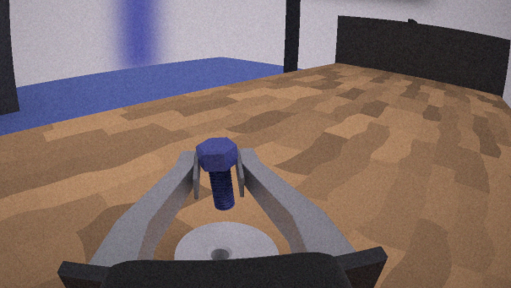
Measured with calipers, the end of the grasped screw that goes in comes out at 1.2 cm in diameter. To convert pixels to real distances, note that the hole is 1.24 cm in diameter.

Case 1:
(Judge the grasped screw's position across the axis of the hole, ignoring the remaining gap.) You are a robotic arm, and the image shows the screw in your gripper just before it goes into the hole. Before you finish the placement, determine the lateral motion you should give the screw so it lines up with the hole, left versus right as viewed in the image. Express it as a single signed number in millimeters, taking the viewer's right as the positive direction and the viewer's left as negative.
-2.2 mm

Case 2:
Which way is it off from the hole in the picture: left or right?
Right

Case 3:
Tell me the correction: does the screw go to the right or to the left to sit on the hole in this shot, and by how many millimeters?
To the left, 2.2 millimeters

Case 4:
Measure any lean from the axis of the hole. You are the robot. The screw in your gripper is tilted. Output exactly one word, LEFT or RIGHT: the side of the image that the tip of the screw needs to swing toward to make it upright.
LEFT

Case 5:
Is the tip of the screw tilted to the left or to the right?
The tip is tilted to the right.

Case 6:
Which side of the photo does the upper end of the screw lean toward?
The left.

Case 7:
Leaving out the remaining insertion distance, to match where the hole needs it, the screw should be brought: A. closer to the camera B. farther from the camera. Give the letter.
B

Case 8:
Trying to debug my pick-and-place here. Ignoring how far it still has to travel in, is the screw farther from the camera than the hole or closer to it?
Closer

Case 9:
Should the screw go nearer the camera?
No
